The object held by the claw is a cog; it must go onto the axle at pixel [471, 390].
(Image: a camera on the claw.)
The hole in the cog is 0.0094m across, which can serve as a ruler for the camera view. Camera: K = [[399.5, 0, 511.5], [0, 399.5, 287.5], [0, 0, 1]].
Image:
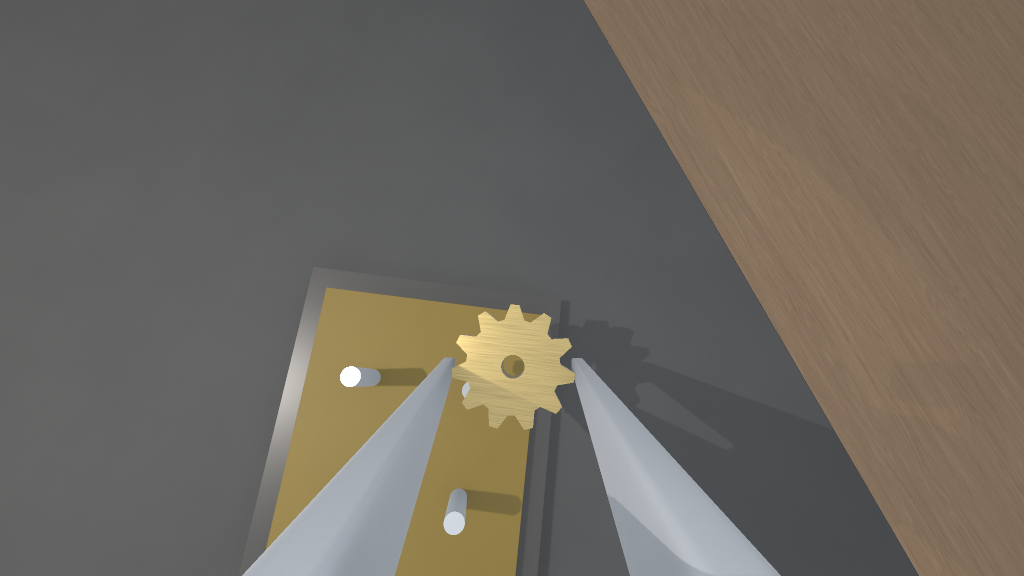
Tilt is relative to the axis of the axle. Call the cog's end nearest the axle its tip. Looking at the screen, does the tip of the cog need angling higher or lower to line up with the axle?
Lower

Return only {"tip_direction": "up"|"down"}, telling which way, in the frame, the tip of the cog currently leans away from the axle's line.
{"tip_direction": "up"}

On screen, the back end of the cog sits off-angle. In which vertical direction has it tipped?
Down

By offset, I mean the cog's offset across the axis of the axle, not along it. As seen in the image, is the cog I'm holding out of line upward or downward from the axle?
upward

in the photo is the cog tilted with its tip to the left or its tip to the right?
right

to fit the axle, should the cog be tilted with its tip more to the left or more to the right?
left

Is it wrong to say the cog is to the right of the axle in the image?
No

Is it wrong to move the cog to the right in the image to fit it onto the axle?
Yes

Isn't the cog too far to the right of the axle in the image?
Yes
